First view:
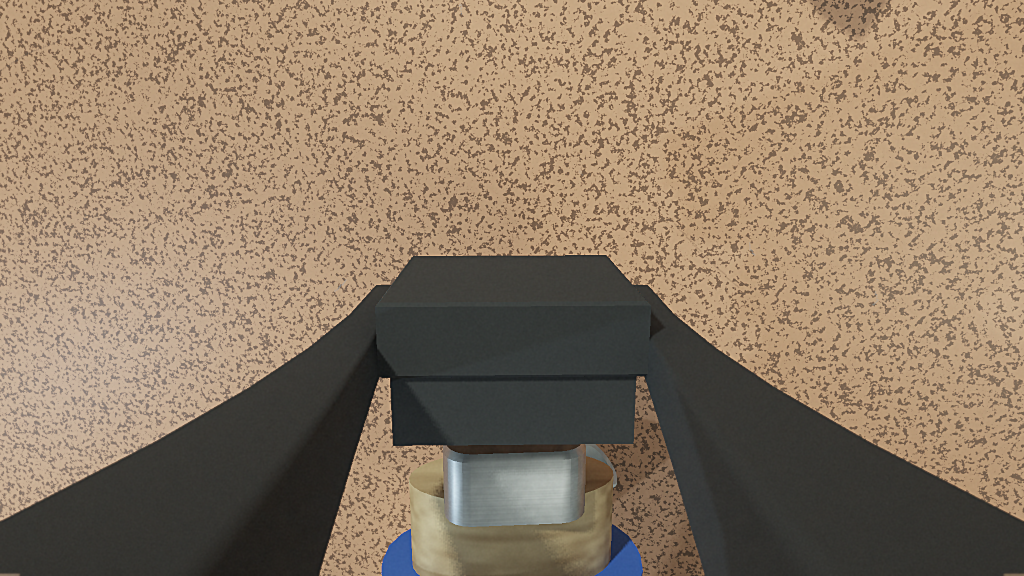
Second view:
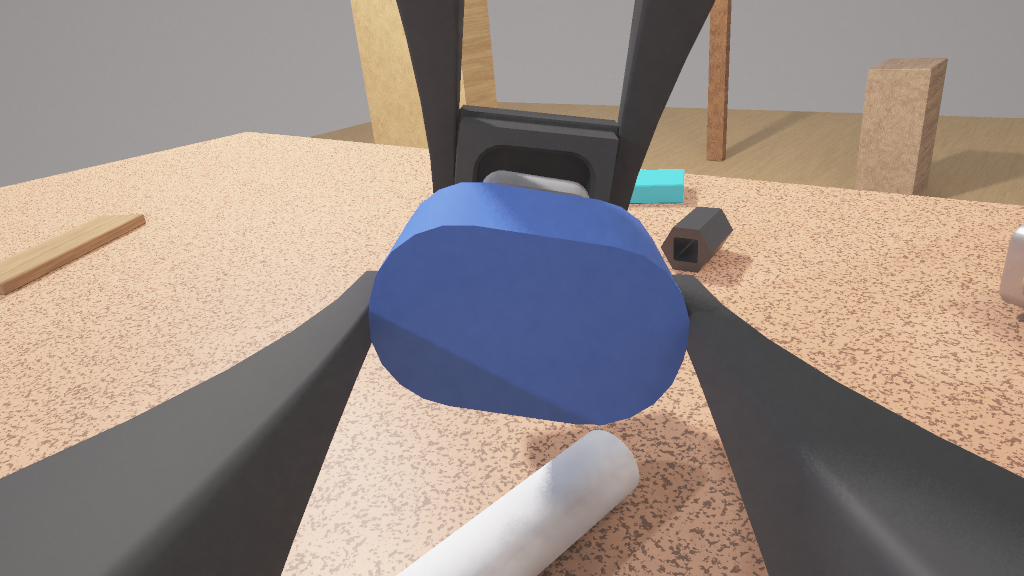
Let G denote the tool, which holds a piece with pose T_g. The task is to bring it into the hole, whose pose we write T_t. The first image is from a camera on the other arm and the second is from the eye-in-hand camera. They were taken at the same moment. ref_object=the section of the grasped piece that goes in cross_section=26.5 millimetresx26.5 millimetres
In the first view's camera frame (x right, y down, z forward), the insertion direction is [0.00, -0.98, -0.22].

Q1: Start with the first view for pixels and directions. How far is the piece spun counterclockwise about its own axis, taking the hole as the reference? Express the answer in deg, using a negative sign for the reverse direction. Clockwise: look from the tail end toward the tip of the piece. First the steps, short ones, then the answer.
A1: Across its tip, its midline runs from (447, 425) to (575, 421)
Matched to the hole, that would run from (447, 424) to (576, 423)
So it's rolled about 3° clockwise
Final answer: -3
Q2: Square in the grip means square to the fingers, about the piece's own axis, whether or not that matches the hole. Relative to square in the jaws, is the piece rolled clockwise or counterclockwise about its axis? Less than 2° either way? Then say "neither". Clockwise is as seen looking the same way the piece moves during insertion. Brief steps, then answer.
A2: Across its tip, its midline runs from (447, 425) to (575, 421)
Square in the fingers, that would run from (448, 421) to (576, 425)
So it's rolled about 8° clockwise
Final answer: Clockwise
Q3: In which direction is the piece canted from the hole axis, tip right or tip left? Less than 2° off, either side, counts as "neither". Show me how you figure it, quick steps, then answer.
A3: Tip at (511, 423)
30 mm back along its center line: (512, 559)
If it were straight, that would be at (512, 559)
The difference has a component of 0.0 px right
At about 4.86 px/mm, that's 0.0 / 4.86 = 0.0 mm
Its tail end leans asin(0.0 / 30) = 0° that way
Final answer: neither
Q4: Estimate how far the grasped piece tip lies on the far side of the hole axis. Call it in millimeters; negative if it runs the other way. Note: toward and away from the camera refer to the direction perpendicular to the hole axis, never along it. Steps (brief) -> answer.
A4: The first view: tip at (511, 423), hole at (511, 398)
The second view: tip at (529, 227), hole at (530, 208)
Let g be the gap along the axis, d the offset away from the first view's camera, and s the offset to the right in the first view
s ≈ 0.0 mm
In the first view it looks 4.7 mm out along the axis: 0.93 g - 0.38 d = 4.7
In the second view it looks 4.6 mm out along the axis: 0.26 g + 0.96 d + 0.08 s = 4.6
Solving: g = 6.3 mm, d = 3.1 mm
Final answer: 3.1
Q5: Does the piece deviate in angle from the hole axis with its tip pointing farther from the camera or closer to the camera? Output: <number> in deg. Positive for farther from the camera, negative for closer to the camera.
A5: 0
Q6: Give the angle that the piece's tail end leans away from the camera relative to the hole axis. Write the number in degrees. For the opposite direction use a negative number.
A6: 0
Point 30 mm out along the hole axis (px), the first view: (512, 540)
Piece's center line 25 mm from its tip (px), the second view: (529, 261)
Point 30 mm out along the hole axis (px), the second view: (530, 245)
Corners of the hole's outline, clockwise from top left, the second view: (478, 146), (595, 158), (579, 267), (470, 256)
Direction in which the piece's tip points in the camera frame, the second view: [0.03, -0.37, 0.93]
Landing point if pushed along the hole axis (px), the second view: (529, 220)
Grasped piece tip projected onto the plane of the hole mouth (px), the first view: (511, 393)
